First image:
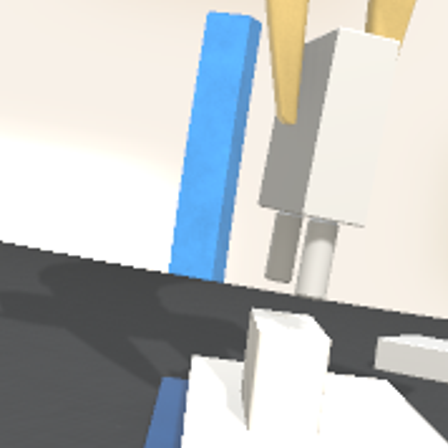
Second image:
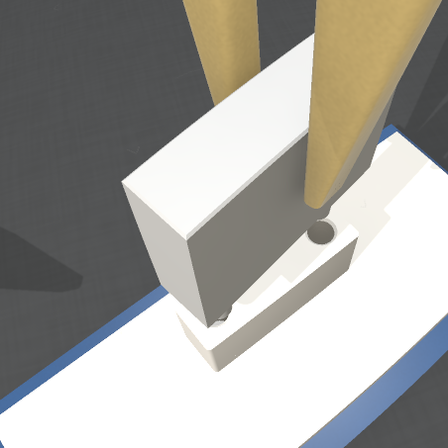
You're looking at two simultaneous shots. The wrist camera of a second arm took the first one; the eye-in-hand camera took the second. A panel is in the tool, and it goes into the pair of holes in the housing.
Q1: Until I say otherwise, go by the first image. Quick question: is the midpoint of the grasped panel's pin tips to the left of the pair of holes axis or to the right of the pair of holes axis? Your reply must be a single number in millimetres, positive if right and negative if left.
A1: 0
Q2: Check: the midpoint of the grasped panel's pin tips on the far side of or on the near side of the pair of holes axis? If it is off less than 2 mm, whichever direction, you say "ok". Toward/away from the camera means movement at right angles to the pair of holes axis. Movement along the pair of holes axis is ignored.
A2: ok
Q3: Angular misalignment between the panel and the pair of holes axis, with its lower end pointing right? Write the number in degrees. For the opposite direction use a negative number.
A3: -2.8
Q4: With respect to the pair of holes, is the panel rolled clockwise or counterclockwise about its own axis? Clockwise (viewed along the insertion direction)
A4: Counterclockwise
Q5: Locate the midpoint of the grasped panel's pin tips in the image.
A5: (292, 288)
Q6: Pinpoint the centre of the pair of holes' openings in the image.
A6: (287, 323)
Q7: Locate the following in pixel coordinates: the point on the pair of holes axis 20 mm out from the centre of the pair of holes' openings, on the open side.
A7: (300, 230)
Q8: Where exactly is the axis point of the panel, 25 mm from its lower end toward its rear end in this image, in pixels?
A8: (314, 174)
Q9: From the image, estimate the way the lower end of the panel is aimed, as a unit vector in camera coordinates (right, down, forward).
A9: [-0.18, 0.98, -0.12]
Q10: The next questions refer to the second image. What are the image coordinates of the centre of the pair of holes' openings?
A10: (269, 269)
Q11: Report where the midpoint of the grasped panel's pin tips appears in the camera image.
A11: (269, 256)
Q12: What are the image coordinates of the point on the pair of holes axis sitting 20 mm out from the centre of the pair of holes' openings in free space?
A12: (269, 228)
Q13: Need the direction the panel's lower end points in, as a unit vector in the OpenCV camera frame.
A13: [-0.05, 0.47, 0.88]
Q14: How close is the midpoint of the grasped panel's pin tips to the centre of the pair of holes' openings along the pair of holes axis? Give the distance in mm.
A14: 7 mm
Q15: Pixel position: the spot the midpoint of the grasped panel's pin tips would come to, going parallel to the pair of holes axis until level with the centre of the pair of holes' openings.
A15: (269, 270)
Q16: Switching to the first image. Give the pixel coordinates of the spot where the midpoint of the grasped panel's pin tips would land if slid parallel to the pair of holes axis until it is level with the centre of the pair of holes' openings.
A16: (287, 323)
